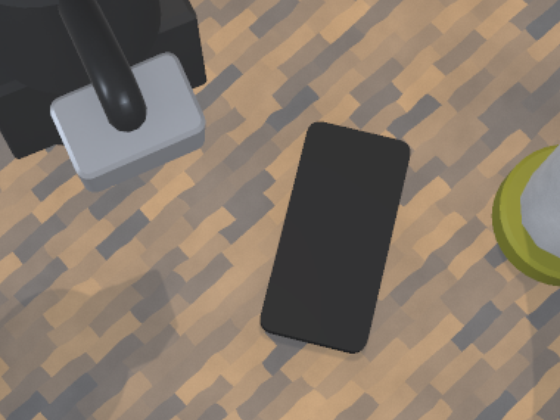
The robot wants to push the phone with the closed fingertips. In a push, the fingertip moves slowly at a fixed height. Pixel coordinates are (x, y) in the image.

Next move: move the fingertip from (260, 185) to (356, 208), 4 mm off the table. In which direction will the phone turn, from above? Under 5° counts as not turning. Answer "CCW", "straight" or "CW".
CW
